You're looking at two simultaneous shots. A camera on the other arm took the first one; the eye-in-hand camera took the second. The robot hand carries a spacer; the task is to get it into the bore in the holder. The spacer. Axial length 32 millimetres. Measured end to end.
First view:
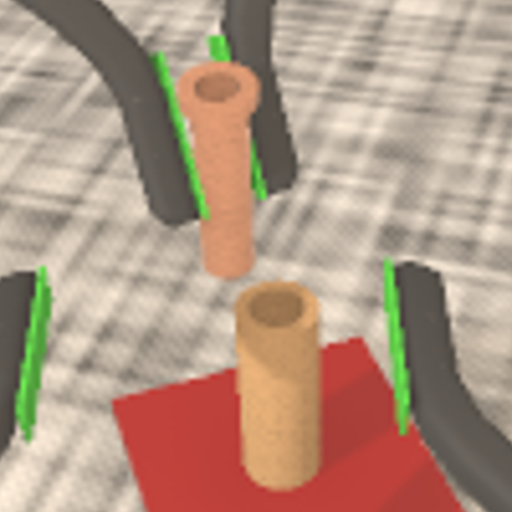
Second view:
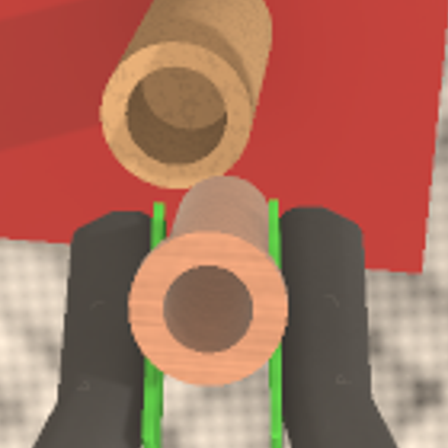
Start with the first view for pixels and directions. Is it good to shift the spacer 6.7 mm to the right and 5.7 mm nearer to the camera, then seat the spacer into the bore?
Not yet. Tilt the spacer's back end 8° further from the camera, pivoting on its leading end. Then make that move, and guide it straight in.
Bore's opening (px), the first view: (276, 307)
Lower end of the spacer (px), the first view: (228, 259)
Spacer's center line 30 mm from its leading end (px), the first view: (218, 100)
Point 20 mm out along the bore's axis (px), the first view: (272, 197)
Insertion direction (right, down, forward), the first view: [0.04, 0.75, 0.66]
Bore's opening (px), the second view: (176, 116)
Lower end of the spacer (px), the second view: (224, 222)
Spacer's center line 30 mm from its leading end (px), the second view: (209, 302)
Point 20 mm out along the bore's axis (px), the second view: (149, 184)
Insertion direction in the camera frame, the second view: [0.05, -0.33, 0.94]
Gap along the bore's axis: 4.9 mm
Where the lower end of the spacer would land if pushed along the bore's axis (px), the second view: (228, 204)
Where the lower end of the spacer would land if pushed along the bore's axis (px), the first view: (230, 285)
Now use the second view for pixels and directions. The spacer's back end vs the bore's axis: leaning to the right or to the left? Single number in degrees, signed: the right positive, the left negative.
0
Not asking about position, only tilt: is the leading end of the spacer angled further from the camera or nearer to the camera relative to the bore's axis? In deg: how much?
Further, 8°
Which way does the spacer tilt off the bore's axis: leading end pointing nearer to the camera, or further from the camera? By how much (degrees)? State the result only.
Further, 8°
